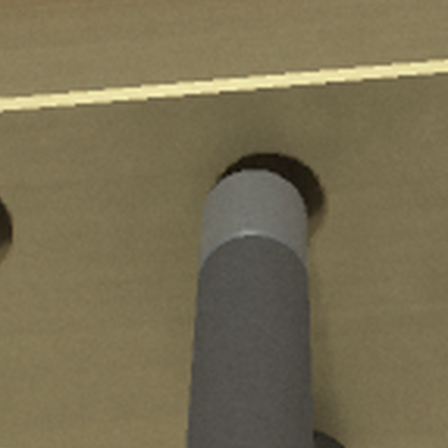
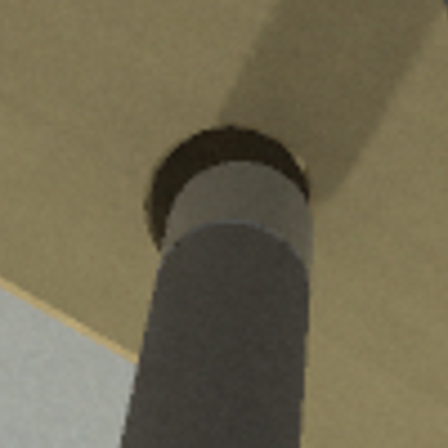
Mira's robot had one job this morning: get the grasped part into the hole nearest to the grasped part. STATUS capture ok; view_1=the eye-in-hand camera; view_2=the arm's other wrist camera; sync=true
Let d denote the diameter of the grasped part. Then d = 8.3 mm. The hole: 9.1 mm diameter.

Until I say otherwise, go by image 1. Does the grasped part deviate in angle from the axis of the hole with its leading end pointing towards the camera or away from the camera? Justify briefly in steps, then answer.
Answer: Leading end at (254, 213)
30 mm back along its center line: (251, 385)
If it were straight, that would be at (249, 408)
The difference has a component of 22.2 px towards the camera
At about 12.87 px/mm, that's 22.2 / 12.87 = 1.7 mm
Its tail end leans asin(1.7 / 30) = 3° that way, so its leading end points away from the camera
Final answer: away
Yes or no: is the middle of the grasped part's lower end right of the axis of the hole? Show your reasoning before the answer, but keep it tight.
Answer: Leading end at (254, 213), hole at (267, 206)
Gap along the axis ≈ 1.9 mm
Pushed straight in, it lands at (254, 203)
Its miss has a component of 13.0 px left
Scale that way ≈ 12.48 px/mm
Offset = 13.0 / 12.48 = 1.0 mm
Final answer: no
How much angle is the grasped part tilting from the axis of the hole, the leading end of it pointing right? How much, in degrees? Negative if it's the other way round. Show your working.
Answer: Leading end at (254, 213)
30 mm back along its center line: (251, 385)
If it were straight, that would be at (249, 408)
The difference has a component of 1.6 px right
At about 14.72 px/mm, that's 1.6 / 14.72 = 0.1 mm
Its tail end leans asin(0.1 / 30) = 0° that way
Final answer: 0
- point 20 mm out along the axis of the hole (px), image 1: (265, 327)
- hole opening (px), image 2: (230, 205)
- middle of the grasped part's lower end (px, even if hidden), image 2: (241, 227)
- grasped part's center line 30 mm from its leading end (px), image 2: (218, 395)
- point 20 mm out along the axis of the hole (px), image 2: (228, 292)
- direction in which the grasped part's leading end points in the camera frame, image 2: [-0.01, -0.27, 0.96]
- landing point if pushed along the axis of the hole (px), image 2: (241, 220)
